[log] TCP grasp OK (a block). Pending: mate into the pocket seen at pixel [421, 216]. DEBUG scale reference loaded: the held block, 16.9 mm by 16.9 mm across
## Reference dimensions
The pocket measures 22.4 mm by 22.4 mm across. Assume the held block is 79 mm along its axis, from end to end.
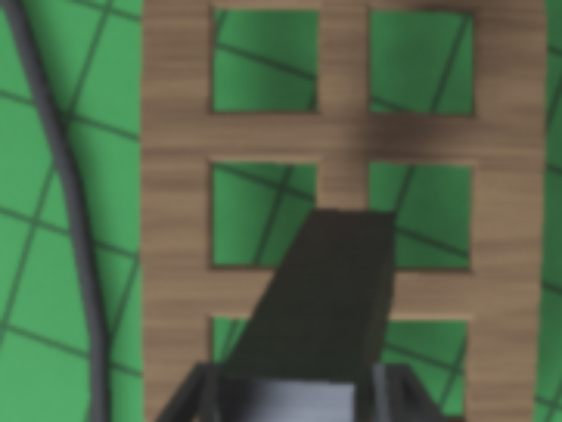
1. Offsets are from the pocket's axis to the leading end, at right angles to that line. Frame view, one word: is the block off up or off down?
down

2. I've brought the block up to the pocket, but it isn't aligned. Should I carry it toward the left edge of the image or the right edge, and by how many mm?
The right edge, 15.4 mm

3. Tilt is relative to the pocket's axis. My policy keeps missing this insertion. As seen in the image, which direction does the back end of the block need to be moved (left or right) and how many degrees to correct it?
Right, 9 degrees

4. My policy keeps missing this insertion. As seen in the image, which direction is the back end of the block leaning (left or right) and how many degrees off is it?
Left, 9 degrees

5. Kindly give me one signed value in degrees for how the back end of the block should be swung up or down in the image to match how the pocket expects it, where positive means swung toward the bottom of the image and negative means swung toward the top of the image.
-13°
